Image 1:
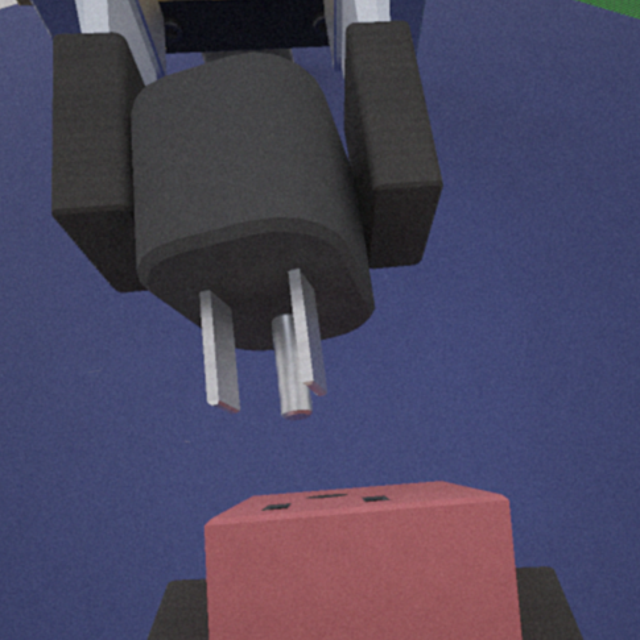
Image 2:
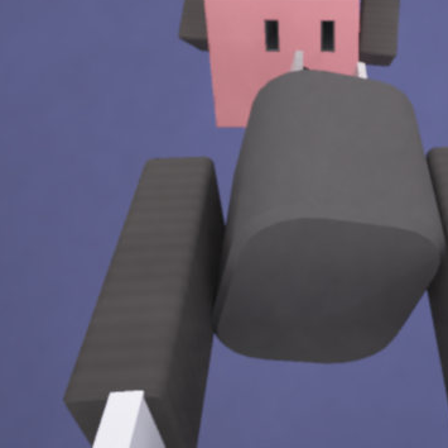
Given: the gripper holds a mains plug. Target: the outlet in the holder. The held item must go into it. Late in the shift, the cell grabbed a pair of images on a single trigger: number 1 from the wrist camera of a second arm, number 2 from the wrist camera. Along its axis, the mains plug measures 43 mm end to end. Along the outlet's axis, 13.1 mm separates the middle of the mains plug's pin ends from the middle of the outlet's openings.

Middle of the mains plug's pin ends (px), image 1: (283, 408)
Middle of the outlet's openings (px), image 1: (326, 499)
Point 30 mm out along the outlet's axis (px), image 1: (313, 290)
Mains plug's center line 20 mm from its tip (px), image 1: (269, 281)
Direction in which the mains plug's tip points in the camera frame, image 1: [0.15, 0.95, -0.26]
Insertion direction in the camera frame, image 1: [0.07, 0.99, -0.09]
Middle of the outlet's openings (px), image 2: (300, 56)
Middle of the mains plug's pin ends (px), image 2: (320, 86)
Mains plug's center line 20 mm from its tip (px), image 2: (321, 164)
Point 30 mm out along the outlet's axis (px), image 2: (285, 137)
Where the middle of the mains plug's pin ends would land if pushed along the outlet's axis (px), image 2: (323, 56)
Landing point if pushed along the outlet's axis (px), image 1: (289, 502)

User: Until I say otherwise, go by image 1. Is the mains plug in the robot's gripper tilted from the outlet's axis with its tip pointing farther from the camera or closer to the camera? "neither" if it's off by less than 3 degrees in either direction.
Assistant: Closer

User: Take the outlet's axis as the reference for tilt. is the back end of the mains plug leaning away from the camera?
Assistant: yes

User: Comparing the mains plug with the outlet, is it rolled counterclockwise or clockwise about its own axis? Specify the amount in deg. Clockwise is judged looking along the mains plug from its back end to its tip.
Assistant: 15.5 degrees clockwise

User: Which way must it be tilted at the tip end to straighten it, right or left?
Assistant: left
